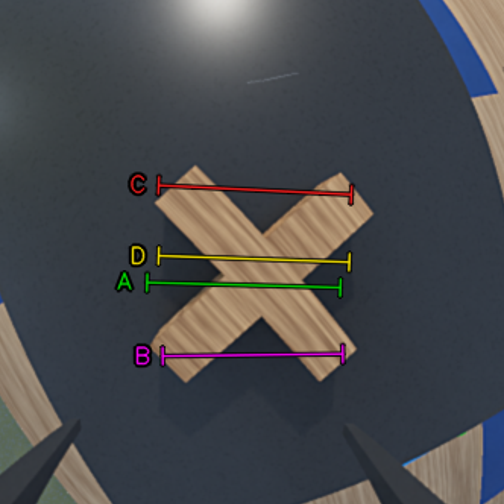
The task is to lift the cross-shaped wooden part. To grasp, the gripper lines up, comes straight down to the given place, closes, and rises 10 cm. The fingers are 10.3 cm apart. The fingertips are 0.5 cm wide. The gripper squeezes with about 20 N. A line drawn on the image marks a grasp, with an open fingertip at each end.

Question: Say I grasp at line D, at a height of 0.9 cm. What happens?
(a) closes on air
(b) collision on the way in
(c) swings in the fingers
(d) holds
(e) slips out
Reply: d
